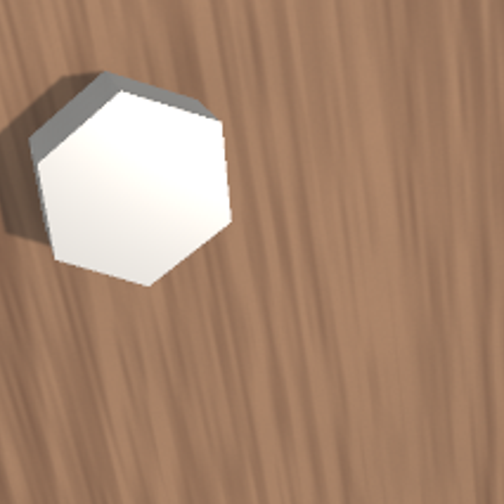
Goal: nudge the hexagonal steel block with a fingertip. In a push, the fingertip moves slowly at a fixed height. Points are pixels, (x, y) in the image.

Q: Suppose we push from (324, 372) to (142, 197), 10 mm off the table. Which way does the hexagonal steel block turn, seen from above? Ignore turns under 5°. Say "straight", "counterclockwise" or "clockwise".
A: straight
